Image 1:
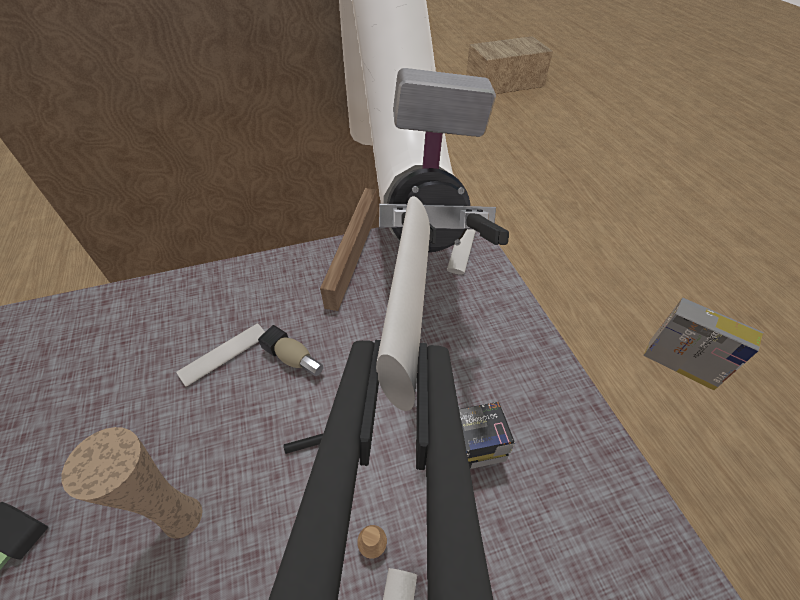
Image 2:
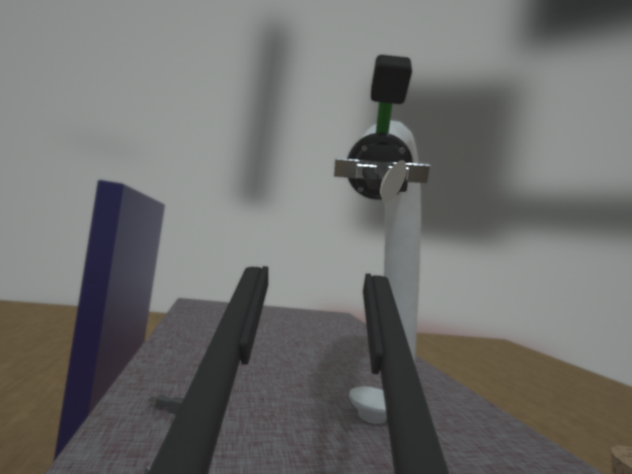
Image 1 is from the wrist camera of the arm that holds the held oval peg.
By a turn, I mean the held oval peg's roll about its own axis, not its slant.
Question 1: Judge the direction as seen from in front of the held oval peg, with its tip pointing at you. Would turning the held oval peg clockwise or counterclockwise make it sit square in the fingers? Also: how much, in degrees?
18.3° counterclockwise
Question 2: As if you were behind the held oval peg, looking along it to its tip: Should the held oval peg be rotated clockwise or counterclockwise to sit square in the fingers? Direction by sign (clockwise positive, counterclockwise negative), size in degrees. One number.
18.3
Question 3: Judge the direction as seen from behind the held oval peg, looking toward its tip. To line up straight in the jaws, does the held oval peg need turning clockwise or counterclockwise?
clockwise
